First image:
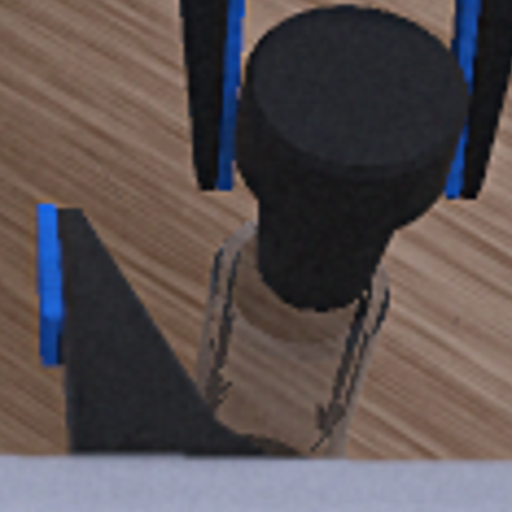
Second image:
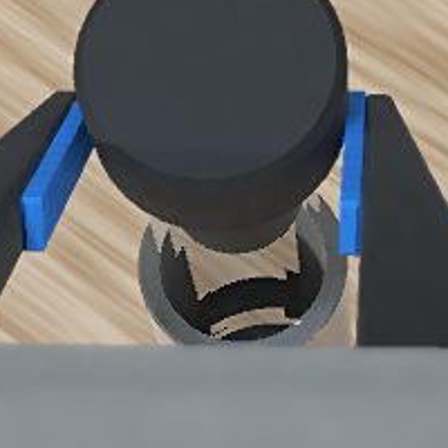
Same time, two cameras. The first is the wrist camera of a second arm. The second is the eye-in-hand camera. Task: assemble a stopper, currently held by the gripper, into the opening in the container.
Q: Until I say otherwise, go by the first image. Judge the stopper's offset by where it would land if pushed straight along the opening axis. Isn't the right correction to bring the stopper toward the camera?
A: No
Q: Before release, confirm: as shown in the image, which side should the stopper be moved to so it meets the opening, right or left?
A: Left
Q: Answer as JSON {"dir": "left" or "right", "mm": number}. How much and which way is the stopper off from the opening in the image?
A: {"dir": "right", "mm": 1.1}
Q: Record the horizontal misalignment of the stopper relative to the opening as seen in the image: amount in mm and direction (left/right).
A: 1.1 mm right
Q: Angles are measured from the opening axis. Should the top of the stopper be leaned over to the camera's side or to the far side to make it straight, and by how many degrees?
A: To the camera's side, 2 degrees.
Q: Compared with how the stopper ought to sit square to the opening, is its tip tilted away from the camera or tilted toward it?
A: Toward it
